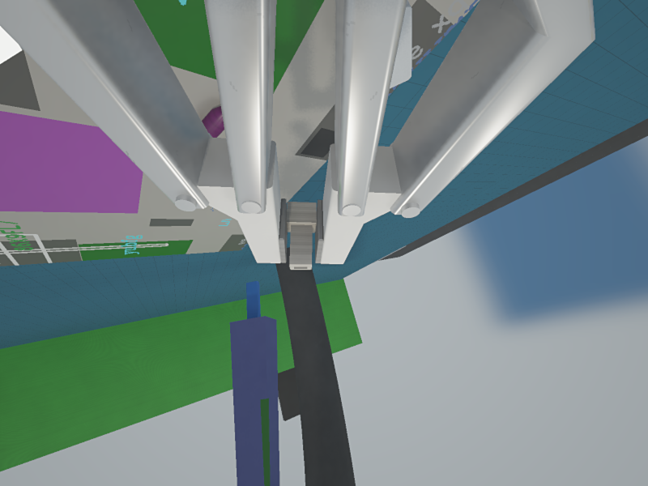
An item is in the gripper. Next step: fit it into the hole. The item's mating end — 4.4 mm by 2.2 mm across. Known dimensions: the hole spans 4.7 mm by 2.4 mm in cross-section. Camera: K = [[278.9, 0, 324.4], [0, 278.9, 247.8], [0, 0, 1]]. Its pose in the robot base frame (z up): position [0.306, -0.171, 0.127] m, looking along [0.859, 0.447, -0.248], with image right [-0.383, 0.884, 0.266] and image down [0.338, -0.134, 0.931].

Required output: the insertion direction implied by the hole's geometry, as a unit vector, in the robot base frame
[0.00, 0.27, -0.96]

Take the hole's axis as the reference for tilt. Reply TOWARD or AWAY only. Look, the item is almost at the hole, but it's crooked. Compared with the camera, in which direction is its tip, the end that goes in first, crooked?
AWAY

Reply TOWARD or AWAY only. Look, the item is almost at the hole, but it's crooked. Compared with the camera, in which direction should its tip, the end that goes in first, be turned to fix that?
TOWARD

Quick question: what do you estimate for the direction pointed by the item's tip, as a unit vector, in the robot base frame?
[0.08, 0.18, -0.98]

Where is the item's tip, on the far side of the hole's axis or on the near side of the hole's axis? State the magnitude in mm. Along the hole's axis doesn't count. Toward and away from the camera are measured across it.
12.9 mm to the far side

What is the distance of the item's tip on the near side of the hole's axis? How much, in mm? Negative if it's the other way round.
-12.9

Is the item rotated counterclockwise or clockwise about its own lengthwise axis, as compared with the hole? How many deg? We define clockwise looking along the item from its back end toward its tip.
Unclear from this view: probably between 11.0 degrees clockwise and 27.0 degrees counterclockwise. A closer look or another angle would help.

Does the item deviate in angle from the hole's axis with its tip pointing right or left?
Left

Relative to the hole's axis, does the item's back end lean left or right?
Right

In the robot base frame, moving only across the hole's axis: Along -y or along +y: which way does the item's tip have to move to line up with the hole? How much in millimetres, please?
13.1 mm +y

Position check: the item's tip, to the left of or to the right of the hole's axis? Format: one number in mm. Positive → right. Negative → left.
-16.8

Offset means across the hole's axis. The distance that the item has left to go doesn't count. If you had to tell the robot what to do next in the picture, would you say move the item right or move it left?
I'd say move it right.

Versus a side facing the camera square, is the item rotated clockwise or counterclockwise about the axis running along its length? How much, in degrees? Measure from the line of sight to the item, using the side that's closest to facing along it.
Hard to tell from this view: somewhere between 7.0 degrees counterclockwise and 46.0 degrees counterclockwise. I'd look again from closer, or from another side.
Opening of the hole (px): [300, 267]
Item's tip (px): [252, 282]
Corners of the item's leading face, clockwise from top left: [245, 282], [256, 280], [259, 282], [248, 284]
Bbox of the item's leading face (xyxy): [245, 280, 259, 284]
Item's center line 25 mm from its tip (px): [255, 352]
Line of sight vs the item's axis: 72.5 degrees
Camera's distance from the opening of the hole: 9.8 cm
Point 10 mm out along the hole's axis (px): [300, 296]
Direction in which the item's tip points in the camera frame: [-0.13, -0.91, 0.39]
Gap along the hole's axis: 2.5 mm
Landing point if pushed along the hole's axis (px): [253, 276]
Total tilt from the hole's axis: 7.1 degrees
